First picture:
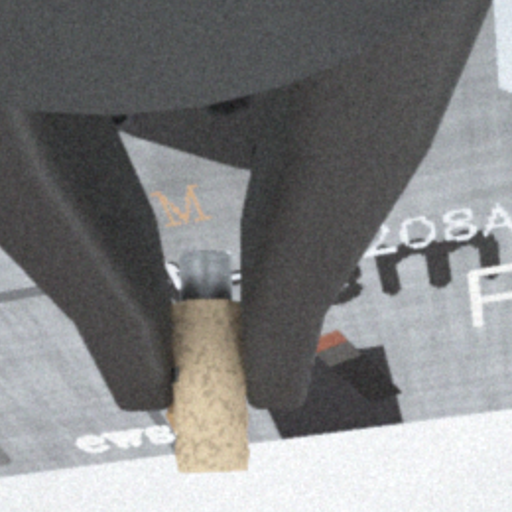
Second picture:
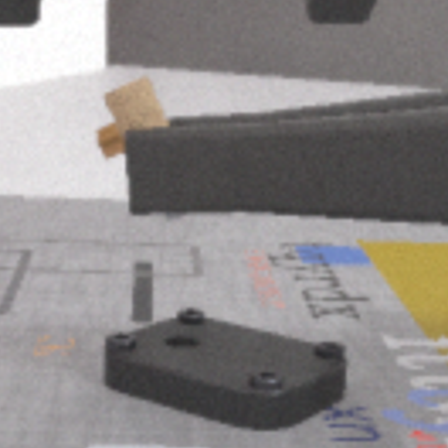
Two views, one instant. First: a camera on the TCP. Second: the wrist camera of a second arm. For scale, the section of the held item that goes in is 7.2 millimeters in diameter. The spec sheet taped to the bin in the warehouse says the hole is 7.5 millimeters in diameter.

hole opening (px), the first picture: [224, 94]
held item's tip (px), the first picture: [205, 256]
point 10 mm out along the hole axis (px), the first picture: [223, 149]
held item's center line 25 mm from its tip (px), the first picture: [212, 440]
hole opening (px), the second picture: [182, 341]
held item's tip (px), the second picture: [182, 214]
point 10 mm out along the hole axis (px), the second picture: [184, 296]
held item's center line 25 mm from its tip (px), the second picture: [133, 104]
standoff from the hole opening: 26.9 mm
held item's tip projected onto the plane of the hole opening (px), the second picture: [176, 337]
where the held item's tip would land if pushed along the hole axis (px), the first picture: [207, 104]
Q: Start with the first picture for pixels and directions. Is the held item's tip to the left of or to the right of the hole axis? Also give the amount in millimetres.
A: left, 2.4 mm
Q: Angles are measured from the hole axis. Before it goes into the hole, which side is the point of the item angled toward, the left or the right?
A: It's angled toward the left.
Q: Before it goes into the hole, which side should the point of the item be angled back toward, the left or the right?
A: It should be angled back toward the right.
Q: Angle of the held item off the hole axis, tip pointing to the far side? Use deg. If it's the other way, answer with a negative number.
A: -26
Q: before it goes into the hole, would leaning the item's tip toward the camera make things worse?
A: yes
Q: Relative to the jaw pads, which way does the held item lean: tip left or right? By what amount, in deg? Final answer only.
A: left, 1°
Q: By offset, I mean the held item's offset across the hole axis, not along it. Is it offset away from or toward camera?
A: Away
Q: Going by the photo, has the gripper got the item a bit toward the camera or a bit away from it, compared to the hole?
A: A bit away from the camera, 1.9 mm.
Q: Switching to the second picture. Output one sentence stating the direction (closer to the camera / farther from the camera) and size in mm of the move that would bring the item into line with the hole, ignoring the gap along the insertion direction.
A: Move it 2.8 mm closer to the camera.
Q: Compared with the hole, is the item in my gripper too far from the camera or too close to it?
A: It's too far from the camera.
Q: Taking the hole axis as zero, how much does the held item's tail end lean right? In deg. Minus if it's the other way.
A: -26
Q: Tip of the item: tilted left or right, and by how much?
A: Right by 26°
